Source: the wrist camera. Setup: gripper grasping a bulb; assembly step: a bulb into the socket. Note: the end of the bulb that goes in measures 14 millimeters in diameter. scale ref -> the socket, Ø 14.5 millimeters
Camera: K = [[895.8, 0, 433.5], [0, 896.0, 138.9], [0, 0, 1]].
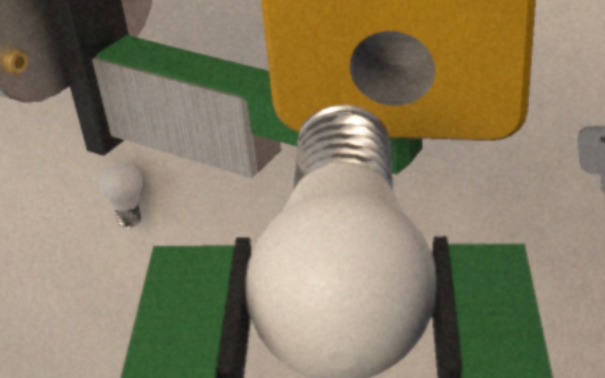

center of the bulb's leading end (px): (344, 140)
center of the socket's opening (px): (392, 69)
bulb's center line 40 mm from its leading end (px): (341, 356)
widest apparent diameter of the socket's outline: 86 px
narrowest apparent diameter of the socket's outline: 74 px
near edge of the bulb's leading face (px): (352, 104)
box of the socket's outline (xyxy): [349, 31, 434, 105]
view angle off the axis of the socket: 31 deg
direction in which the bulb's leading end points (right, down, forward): [-0.07, -0.62, 0.78]
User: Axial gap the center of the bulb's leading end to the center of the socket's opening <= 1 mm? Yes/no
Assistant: no
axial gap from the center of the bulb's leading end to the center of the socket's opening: 21.6 mm
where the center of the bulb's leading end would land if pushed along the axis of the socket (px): (362, 67)
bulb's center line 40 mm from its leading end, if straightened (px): (293, 342)
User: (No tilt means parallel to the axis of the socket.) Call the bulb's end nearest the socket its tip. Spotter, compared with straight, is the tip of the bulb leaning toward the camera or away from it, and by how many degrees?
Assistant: Toward the camera, 2°
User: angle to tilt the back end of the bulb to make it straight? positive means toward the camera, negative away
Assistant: +2°
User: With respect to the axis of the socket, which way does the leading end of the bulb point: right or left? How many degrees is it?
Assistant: left, 8 deg
